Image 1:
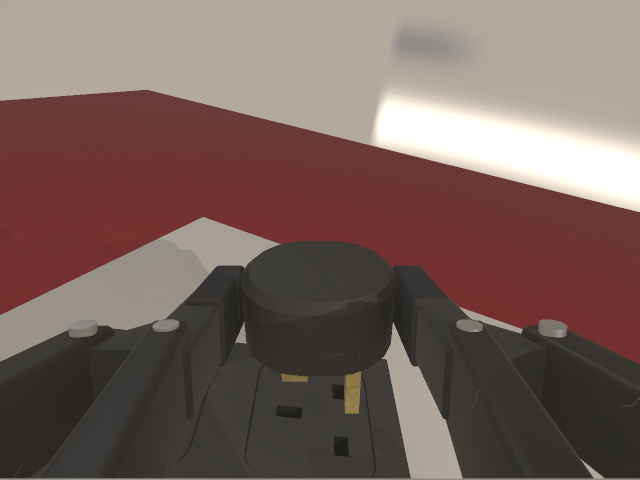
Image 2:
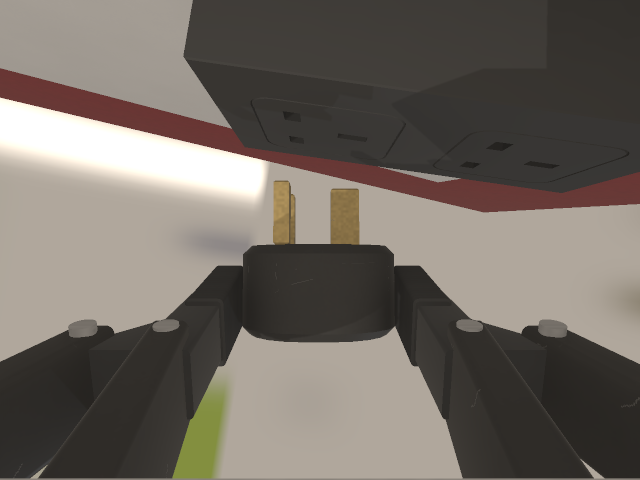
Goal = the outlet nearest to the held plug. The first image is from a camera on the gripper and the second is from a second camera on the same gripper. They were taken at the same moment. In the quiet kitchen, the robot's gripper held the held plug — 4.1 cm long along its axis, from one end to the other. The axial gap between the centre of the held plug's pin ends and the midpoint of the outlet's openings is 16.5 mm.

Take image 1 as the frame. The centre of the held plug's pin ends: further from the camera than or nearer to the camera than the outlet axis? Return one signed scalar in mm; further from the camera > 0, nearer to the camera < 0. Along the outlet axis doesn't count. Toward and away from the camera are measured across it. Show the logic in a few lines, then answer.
Image 1: leading end at [318, 377], outlet at [311, 414]
Image 2: leading end at [318, 189], outlet at [326, 134]
Let g be the gap along the axis, d the offset away from image 1's camera, and s the offset to the right in image 1
s ≈ 0.0 mm
In image 1 it looks 10.8 mm out along the axis: 0.66 g + 0.75 d = 10.8
In image 2 it looks 15.8 mm out along the axis: 0.96 g + 0.29 d - 0.03 s = 15.8
Solving: g = 16.5 mm, d = -0.1 mm
Final answer: -0.1
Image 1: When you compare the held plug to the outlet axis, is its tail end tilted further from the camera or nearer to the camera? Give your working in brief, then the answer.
If it were straight, the held plug would be seen about 46° from end-on
It's seen about 45° from end-on
Its tail end leans 46 - 45 = 1° nearer to the camera, so its leading end points further from the camera
Final answer: Nearer
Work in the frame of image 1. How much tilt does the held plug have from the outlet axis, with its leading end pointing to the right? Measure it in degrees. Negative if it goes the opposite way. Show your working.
Leading end at [318, 377]
30 mm back along its center line: [318, 299]
If it were straight, that would be at [333, 300]
The difference has a component of 15.0 px to the left
At about 3.5 px/mm, that's 15.0 / 3.5 = 4.3 mm
Its tail end leans asin(4.3 / 30) = 8° that way, so its leading end points to the right
Final answer: +8
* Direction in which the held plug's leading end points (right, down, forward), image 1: [0.00, 0.90, 0.44]
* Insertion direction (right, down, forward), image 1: [-0.14, 0.89, 0.43]
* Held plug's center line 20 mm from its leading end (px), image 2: [318, 258]
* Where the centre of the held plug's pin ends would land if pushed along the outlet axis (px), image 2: [326, 133]
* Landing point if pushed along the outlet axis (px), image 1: [311, 414]
